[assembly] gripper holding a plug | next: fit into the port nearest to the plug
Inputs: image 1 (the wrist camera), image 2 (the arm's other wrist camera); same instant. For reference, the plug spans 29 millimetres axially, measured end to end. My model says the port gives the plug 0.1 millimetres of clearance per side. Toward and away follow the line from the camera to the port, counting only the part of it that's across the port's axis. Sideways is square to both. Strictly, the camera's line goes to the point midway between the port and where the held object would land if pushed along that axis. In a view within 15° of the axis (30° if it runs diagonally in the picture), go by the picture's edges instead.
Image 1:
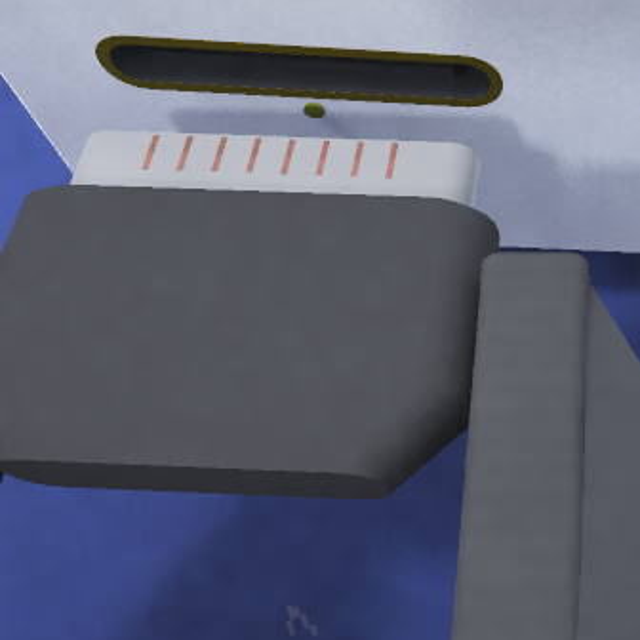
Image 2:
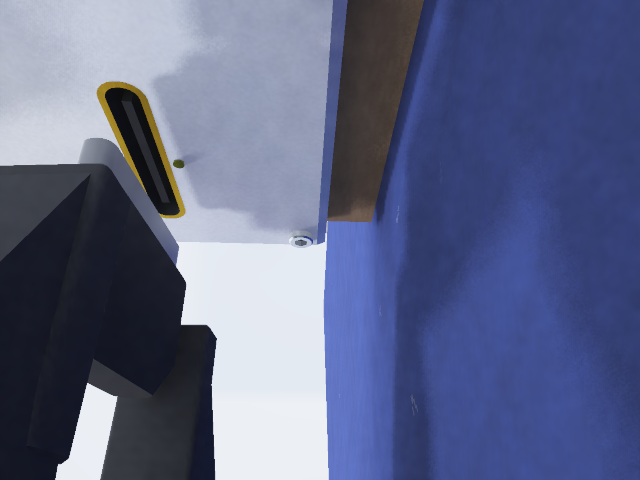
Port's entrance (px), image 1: (303, 72)
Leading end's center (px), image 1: (285, 151)
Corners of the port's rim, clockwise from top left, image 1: (104, 42), (486, 65), (488, 100), (125, 80)
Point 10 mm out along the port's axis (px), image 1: (282, 162)
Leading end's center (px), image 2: (139, 203)
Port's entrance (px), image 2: (148, 162)
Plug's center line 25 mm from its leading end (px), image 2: (107, 350)
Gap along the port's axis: 8.8 mm
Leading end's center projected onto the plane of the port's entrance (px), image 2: (148, 162)
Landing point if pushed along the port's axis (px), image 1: (303, 73)

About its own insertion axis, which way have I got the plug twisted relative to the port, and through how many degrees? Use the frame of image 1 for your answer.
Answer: Counterclockwise, through 5 degrees.

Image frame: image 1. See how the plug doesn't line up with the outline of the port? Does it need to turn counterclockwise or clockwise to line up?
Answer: clockwise

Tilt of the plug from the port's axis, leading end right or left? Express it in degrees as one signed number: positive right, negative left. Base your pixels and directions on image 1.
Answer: 2

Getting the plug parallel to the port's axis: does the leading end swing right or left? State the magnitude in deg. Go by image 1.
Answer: Left, 2 degrees

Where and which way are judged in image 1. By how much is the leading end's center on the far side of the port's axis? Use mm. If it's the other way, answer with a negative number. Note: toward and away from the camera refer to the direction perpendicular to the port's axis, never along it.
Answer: 0.1
